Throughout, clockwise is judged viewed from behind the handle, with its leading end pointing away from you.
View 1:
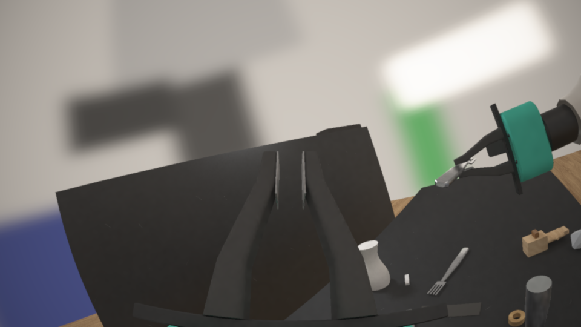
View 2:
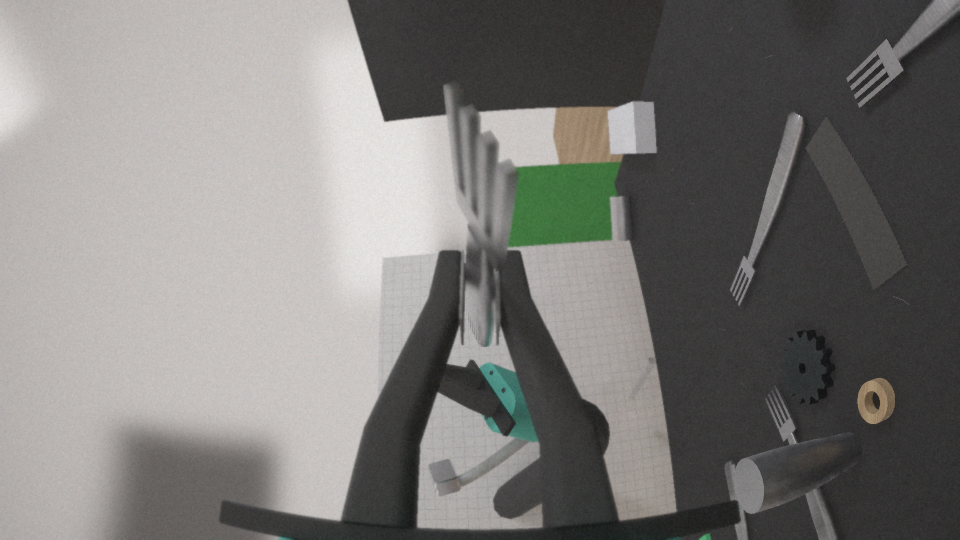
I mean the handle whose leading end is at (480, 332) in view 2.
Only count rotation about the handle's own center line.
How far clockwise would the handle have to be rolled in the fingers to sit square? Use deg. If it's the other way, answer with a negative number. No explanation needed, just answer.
+28
